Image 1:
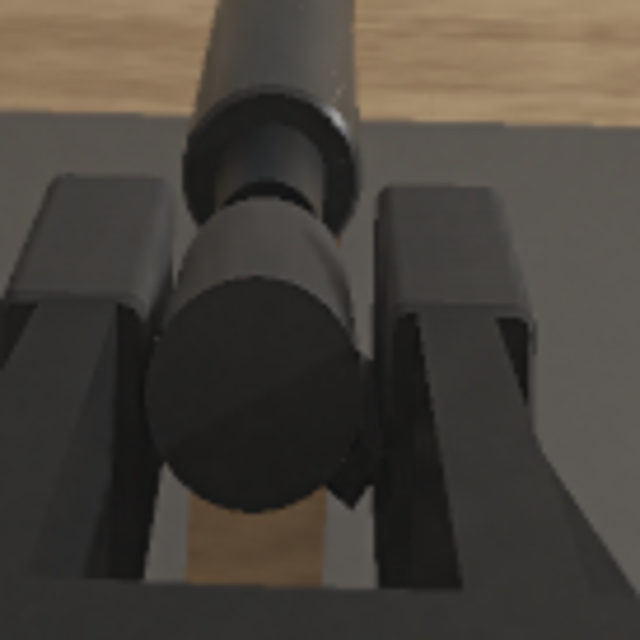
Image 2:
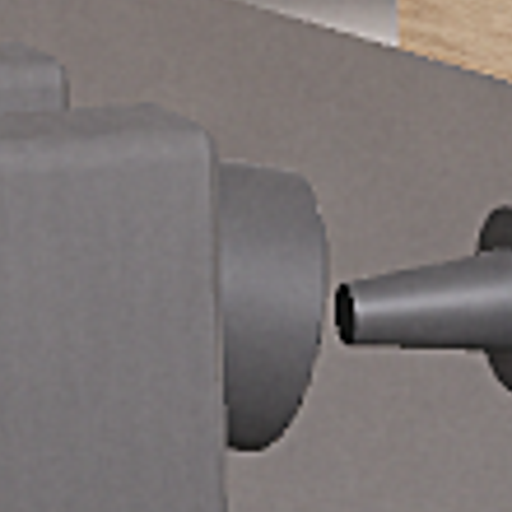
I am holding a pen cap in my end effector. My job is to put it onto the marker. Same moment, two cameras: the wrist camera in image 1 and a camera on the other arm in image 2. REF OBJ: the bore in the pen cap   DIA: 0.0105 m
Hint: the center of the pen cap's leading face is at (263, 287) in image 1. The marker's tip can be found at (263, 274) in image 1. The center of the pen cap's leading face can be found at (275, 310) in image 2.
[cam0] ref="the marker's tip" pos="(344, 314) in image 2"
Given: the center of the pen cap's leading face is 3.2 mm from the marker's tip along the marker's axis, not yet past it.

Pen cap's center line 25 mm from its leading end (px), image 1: (255, 377)
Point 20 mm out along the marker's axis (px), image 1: (253, 409)
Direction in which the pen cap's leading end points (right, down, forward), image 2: [0.95, 0.13, 0.28]
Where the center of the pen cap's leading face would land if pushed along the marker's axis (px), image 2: (345, 304)
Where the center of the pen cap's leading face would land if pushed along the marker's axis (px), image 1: (264, 269)
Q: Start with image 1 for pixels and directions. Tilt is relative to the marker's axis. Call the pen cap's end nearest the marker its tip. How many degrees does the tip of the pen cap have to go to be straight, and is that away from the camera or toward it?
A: 12°, toward the camera
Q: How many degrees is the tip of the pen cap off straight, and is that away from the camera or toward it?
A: 12°, away from the camera
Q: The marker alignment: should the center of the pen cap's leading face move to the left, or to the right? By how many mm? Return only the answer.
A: 0 mm
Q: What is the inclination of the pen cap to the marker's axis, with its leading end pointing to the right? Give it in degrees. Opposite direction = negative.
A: 0
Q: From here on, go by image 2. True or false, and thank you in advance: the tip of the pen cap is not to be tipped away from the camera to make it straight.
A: True
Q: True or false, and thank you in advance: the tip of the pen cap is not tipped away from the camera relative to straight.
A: False
